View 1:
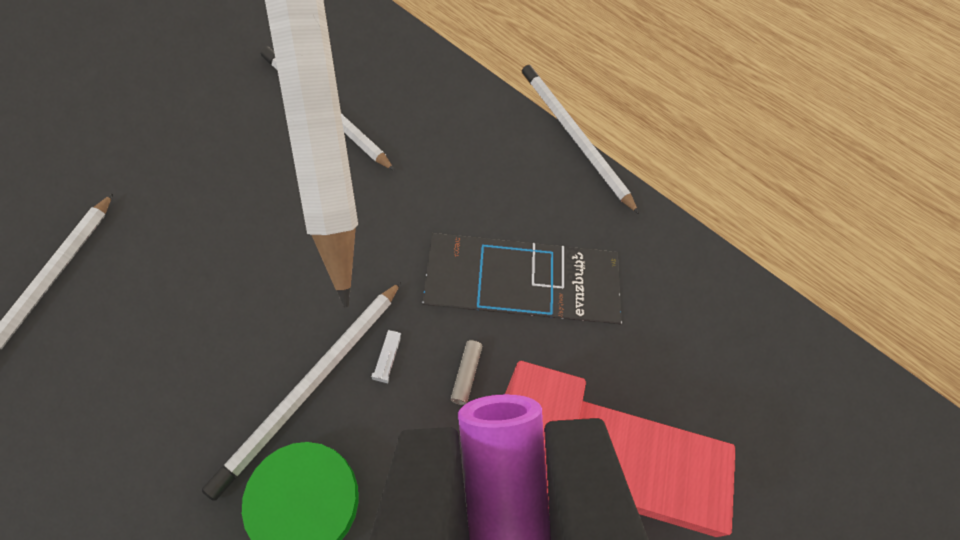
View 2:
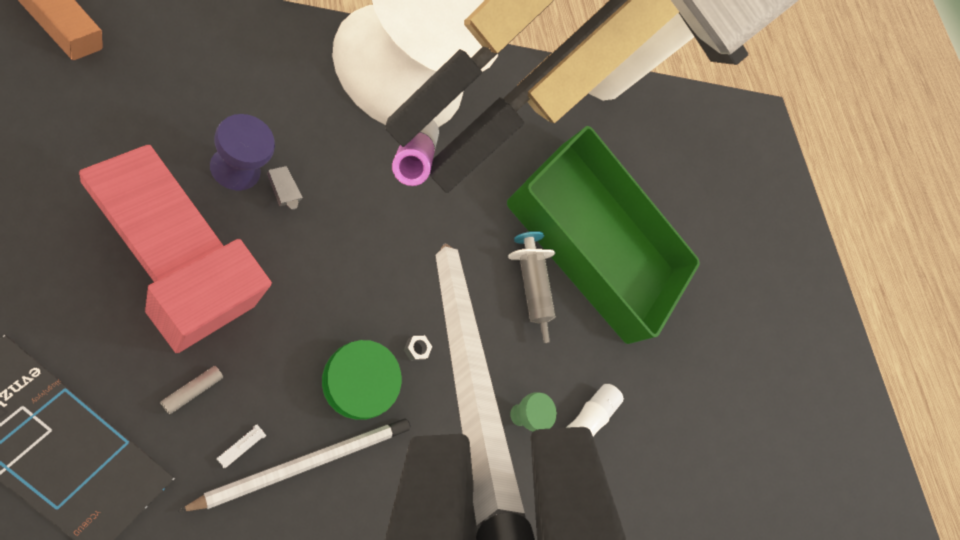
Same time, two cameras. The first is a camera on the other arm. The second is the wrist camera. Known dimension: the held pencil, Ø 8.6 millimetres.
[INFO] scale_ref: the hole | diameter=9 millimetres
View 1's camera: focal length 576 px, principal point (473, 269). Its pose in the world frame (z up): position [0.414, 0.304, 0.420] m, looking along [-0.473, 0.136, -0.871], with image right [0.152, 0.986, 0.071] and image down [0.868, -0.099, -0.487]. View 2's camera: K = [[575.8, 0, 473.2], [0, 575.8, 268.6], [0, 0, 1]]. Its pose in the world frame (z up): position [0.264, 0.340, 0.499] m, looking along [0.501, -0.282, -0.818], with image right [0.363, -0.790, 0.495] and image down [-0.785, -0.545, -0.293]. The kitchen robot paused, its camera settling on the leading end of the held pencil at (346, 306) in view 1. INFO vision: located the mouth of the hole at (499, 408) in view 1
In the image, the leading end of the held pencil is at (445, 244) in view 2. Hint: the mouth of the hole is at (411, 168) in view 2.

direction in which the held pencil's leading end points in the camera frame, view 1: [0.10, 0.96, 0.27]
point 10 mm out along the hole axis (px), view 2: (408, 177)
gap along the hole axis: 18.0 mm
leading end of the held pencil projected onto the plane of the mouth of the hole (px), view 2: (447, 223)
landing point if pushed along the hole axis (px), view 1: (357, 407)

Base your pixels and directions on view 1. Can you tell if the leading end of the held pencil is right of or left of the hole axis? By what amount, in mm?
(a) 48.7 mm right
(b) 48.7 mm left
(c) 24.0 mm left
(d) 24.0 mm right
c

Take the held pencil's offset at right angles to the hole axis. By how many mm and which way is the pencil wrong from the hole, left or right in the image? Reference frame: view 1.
24.0 mm left

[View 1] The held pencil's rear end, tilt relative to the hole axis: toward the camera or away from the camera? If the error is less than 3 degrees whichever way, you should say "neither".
toward

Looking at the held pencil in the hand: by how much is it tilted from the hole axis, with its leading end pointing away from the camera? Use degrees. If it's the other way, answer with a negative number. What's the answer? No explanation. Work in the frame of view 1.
+9

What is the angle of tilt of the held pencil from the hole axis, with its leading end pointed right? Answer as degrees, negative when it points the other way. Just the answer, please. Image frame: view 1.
+2

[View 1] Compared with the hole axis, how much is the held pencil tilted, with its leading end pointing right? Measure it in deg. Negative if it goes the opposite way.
+2

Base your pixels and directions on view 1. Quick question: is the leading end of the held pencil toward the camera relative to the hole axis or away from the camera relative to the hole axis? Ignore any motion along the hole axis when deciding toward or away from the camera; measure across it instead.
away

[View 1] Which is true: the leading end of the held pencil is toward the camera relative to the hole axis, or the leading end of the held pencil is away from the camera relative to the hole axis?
away

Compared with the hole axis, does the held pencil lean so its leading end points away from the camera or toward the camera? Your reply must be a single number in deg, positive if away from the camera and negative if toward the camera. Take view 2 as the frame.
+7

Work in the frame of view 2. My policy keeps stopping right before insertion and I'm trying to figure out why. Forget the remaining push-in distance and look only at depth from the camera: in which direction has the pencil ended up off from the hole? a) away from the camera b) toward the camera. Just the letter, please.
a

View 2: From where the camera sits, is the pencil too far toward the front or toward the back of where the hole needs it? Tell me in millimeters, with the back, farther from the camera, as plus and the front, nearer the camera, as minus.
+18.5 mm
